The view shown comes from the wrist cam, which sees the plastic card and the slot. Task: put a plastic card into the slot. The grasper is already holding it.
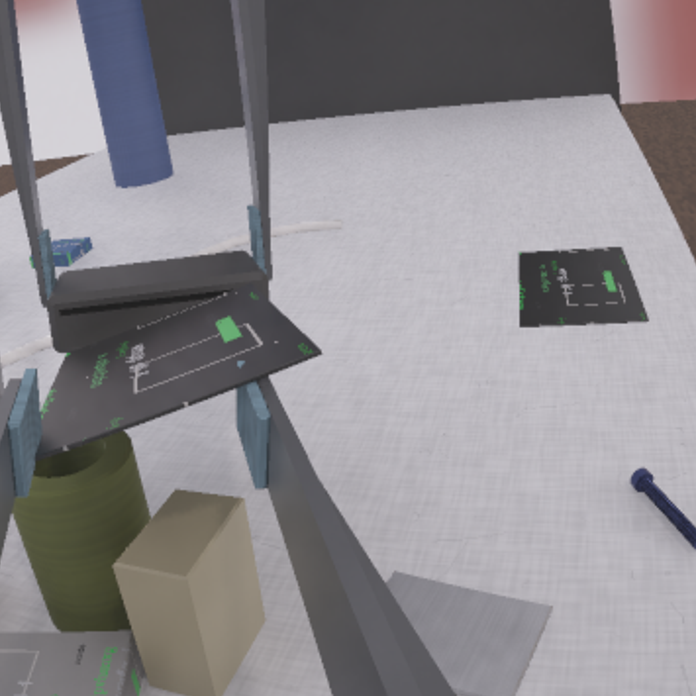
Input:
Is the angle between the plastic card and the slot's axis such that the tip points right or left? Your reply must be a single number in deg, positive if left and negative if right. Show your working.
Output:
Tip at (158,320)
50 mm back along its center line: (163,361)
If it were straight, that would be at (166,380)
The difference has a component of 3.0 px left
At about 4.77 px/mm, that's 3.0 / 4.77 = 0.6 mm
Its tail end leans asin(0.6 / 50) = 1° that way, so its tip points right
=> -1
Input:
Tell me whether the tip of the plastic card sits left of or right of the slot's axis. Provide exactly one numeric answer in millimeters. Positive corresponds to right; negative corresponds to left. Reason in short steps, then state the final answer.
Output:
Tip at (158,320), slot at (156,301)
Gap along the axis ≈ 7.0 mm
Pushed straight in, it lands at (157,313)
Its miss has a component of 1.3 px right
Scale that way ≈ 3.56 px/mm
Offset = 1.3 / 3.56 = 0.4 mm
=> 0.4
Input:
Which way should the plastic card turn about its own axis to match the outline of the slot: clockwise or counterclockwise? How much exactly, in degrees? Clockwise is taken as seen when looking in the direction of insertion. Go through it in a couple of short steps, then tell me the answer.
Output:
Across its tip, its midline runs from (71,353) to (246,286)
Matched to the slot, that would run from (65,330) to (251,308)
So it's rolled about 14° counterclockwise
=> 14 degrees clockwise
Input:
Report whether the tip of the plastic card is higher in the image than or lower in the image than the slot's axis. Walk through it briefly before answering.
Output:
Tip at (158,320), slot at (156,301)
Gap along the axis ≈ 7.0 mm
Pushed straight in, it lands at (157,313)
Its miss has a component of 12.0 px down in the image
Scale that way ≈ 3.46 px/mm
Offset = 12.0 / 3.46 = 3.5 mm
=> Lower
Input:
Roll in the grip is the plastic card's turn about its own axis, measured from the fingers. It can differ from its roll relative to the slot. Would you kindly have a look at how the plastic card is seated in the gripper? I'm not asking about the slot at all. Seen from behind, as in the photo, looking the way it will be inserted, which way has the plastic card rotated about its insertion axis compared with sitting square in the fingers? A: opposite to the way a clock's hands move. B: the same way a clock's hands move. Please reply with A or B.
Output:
A
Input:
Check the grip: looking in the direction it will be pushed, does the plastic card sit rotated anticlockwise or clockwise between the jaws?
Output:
It sits rotated anticlockwise between the jaws.
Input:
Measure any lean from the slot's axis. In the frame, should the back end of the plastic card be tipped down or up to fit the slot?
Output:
down
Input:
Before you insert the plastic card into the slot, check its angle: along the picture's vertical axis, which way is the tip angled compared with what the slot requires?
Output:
Down
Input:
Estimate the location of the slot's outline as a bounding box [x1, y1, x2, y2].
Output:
[60, 287, 252, 316]
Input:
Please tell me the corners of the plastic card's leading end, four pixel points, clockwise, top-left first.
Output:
(71,351), (245,284), (246,287), (72,354)
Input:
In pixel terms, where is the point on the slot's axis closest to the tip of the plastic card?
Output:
(157,307)
